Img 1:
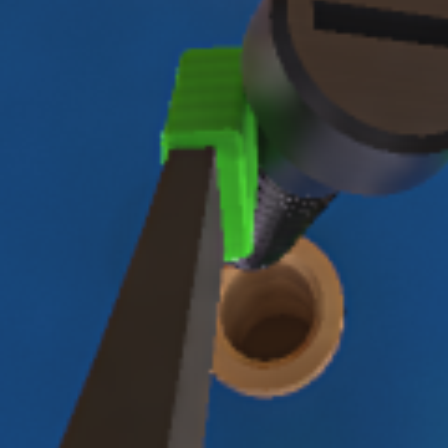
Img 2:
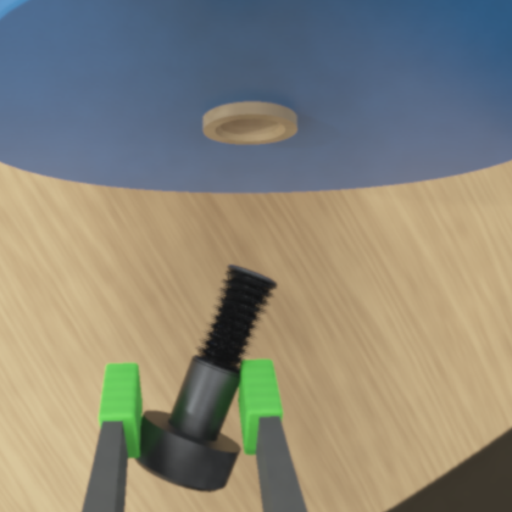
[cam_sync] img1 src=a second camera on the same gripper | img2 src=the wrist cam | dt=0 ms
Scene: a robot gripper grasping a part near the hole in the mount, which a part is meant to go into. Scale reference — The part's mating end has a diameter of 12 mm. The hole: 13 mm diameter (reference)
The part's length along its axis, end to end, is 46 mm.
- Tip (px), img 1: [246, 220]
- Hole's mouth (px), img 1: [266, 307]
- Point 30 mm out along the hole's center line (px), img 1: [245, 226]
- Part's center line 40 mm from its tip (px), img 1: [370, 58]
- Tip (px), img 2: [253, 274]
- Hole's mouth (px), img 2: [250, 130]
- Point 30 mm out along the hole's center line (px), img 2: [254, 262]
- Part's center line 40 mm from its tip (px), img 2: [186, 445]
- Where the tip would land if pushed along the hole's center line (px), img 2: [248, 130]
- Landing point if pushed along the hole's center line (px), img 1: [269, 308]

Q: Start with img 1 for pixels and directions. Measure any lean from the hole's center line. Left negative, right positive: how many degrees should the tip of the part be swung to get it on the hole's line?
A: 22°

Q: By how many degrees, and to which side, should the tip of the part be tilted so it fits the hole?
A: 22° to the right
